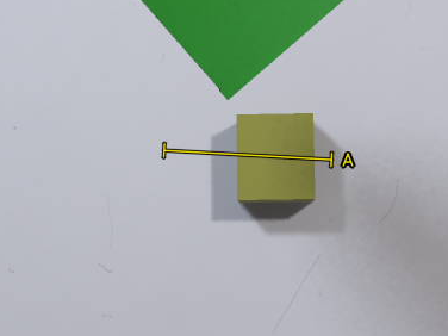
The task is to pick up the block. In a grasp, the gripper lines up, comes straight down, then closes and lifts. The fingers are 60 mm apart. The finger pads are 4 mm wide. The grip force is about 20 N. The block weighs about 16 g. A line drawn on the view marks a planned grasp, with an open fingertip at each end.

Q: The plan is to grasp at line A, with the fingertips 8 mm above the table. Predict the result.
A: It's held firmly, and lifts cleanly.
